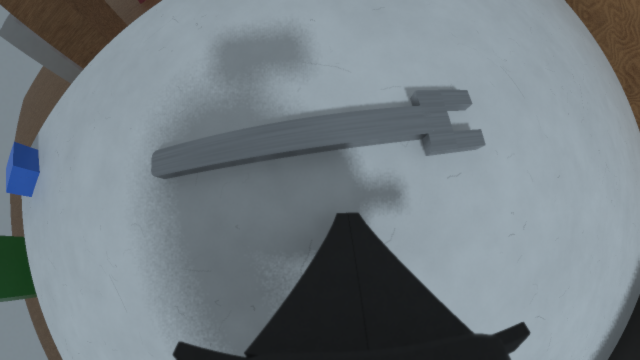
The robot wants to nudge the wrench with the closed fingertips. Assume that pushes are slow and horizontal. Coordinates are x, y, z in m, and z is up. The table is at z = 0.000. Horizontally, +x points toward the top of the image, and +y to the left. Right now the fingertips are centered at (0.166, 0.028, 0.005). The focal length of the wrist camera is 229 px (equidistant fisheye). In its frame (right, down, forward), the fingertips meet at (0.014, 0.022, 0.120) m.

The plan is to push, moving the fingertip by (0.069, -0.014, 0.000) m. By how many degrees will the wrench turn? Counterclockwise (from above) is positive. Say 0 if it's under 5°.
13

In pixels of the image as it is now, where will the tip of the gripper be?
(367, 103)

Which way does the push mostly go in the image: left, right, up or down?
up

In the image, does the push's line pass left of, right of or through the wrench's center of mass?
Right of it

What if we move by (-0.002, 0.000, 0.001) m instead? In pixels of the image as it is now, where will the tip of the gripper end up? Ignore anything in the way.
(347, 225)

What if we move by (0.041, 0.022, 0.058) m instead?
(288, 93)
